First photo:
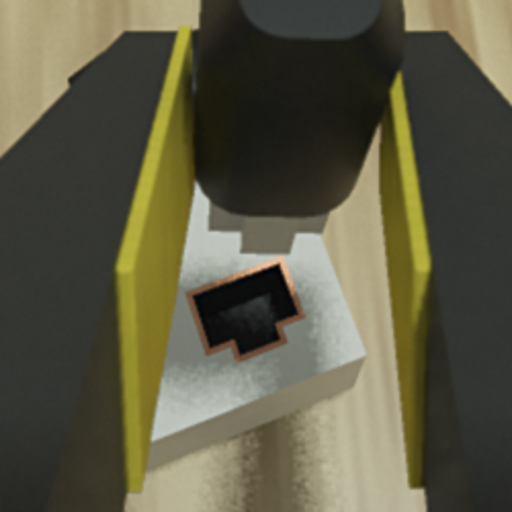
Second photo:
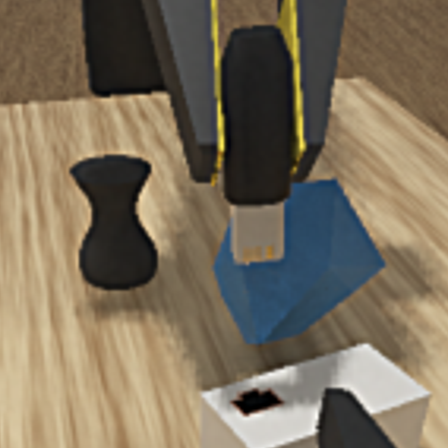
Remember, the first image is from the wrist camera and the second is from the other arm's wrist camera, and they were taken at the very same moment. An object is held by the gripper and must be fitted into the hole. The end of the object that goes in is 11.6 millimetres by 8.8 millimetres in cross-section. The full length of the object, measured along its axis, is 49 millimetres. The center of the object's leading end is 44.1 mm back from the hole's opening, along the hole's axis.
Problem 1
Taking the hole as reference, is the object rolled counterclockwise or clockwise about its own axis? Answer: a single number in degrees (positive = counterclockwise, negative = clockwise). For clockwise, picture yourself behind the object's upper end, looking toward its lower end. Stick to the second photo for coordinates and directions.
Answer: -21.0
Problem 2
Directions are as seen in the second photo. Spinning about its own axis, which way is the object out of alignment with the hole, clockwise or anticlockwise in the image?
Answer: It's out clockwise.
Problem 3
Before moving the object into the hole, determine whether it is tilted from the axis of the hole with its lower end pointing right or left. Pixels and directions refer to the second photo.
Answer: right
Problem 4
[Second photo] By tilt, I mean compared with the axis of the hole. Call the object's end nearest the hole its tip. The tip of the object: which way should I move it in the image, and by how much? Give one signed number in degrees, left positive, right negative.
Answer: 2.7°
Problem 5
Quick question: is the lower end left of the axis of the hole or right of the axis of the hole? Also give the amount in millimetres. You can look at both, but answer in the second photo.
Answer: 2 mm left
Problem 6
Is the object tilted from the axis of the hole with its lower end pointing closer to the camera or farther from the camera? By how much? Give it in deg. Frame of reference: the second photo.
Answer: 1.1° farther
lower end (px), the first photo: (265, 201)
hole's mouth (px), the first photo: (245, 305)
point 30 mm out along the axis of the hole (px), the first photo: (245, 240)
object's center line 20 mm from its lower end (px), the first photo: (280, 130)
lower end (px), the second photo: (257, 255)
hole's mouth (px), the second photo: (257, 402)
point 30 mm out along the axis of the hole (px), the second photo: (262, 307)
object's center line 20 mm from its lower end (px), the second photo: (256, 173)
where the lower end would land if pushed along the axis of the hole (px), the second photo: (250, 402)
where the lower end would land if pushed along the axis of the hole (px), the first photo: (260, 305)
